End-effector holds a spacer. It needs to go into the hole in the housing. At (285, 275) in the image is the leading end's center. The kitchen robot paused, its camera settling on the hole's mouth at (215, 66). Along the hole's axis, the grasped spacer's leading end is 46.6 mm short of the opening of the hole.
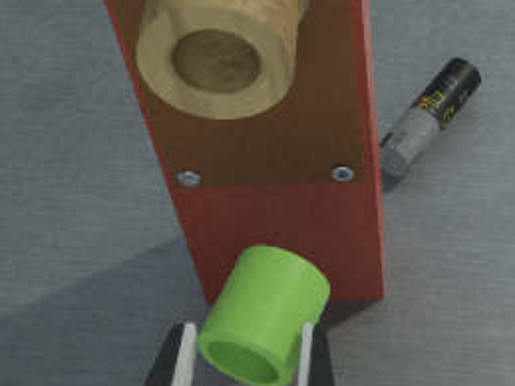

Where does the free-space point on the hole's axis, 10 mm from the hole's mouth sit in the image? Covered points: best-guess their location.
(210, 103)
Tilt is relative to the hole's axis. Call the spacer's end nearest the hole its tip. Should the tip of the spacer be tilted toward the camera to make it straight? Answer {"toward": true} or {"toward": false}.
{"toward": false}
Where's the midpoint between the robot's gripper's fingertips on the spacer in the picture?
(250, 333)
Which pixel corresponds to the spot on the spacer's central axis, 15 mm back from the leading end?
(248, 351)
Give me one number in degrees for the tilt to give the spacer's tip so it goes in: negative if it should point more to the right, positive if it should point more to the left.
+19°
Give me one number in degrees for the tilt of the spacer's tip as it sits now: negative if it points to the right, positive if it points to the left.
-19°
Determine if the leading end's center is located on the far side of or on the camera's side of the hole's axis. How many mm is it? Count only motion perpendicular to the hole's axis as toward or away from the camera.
Far side, 1 mm
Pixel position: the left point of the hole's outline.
(170, 61)
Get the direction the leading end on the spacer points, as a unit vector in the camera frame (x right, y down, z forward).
[0.33, -0.76, 0.56]
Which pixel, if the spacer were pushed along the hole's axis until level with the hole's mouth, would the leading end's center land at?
(298, 79)
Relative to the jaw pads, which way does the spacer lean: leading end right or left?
Right
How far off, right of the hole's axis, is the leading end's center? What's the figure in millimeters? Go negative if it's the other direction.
16
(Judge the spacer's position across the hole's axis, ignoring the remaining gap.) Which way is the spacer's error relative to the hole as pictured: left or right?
Right
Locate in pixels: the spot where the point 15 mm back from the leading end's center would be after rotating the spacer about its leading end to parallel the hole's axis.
(280, 354)
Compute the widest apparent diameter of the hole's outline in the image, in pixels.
90 px
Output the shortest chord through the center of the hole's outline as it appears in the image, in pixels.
64 px
